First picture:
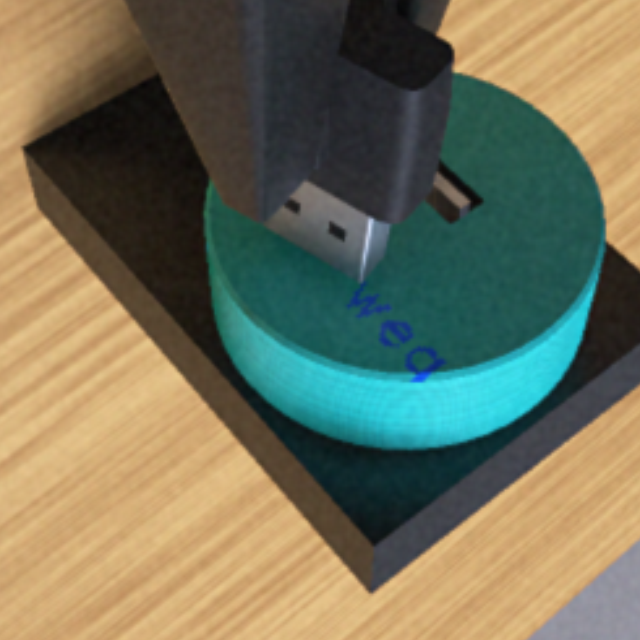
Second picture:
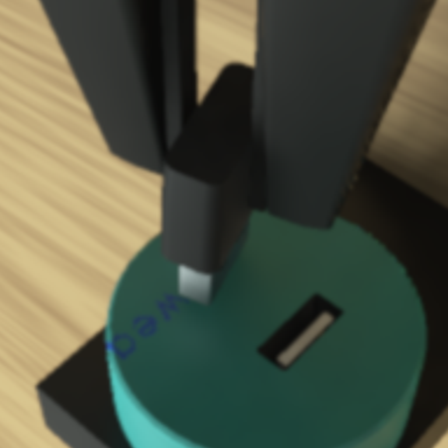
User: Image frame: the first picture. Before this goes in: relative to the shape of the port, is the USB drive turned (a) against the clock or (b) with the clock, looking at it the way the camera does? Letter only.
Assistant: a
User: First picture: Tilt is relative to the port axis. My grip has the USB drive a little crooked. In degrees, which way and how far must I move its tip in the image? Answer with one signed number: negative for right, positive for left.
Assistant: -5°
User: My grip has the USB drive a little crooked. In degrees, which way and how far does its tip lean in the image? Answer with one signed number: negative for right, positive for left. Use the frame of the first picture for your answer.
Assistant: 5°
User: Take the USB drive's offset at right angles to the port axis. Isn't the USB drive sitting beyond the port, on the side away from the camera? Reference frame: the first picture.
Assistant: No
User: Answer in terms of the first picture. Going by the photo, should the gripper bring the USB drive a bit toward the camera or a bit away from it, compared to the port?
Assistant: A bit away from the camera, 10.1 mm.
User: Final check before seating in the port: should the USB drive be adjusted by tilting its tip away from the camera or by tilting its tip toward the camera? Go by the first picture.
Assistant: It should be adjusted by tilting its tip 2° away from the camera.
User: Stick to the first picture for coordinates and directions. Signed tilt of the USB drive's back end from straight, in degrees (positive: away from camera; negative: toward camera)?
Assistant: +2°
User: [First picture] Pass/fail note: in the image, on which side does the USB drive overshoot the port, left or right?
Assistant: Left
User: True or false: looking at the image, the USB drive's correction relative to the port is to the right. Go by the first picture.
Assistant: True
